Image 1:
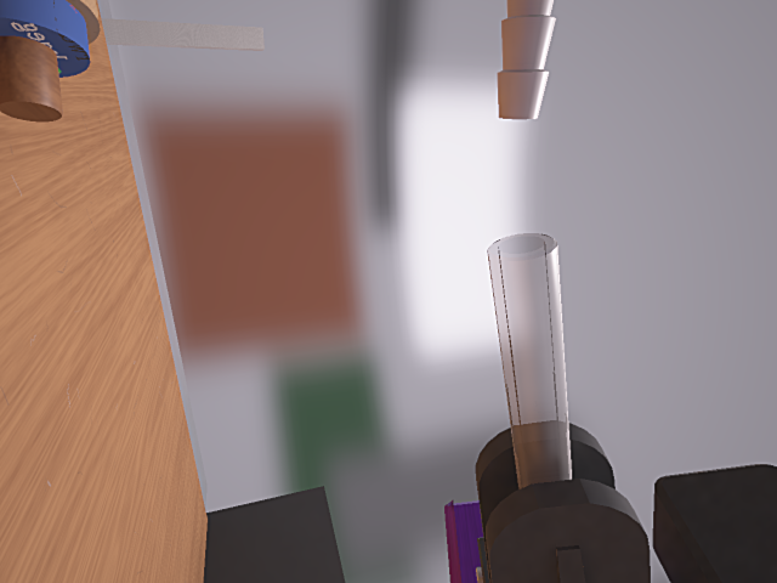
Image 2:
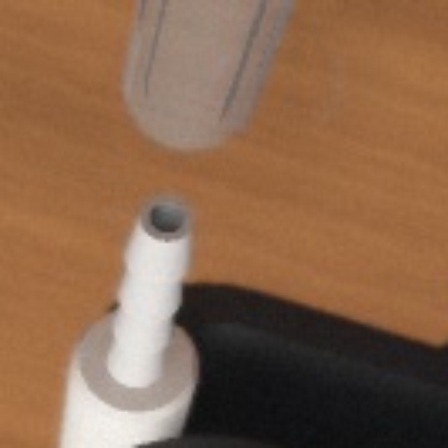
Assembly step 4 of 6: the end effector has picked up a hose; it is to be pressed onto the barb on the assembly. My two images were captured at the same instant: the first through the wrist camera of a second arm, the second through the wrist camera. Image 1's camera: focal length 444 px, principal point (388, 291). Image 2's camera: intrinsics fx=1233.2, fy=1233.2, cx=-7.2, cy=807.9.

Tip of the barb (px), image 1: (517, 117)
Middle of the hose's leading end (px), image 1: (521, 244)
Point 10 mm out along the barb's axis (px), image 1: (507, 217)
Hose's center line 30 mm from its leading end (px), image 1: (540, 443)
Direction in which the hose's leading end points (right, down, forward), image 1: [-0.22, -0.88, -0.42]
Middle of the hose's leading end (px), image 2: (189, 86)
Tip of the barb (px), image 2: (166, 217)
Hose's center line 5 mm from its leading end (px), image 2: (206, 28)
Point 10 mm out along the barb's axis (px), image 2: (192, 101)
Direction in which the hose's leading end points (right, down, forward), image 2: [-0.01, 0.01, 1.00]
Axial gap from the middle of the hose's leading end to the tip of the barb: 13.3 mm
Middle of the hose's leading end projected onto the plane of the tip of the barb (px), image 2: (156, 244)
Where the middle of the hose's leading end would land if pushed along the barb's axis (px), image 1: (536, 116)

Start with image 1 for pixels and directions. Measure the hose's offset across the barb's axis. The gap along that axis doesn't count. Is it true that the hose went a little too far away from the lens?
Yes

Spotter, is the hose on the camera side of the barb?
No

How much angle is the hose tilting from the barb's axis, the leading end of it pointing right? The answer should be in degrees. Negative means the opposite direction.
-11.3

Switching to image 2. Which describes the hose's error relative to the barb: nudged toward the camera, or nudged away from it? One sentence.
It's nudged toward the camera.

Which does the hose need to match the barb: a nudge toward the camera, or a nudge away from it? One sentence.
It needs a nudge away from the camera.
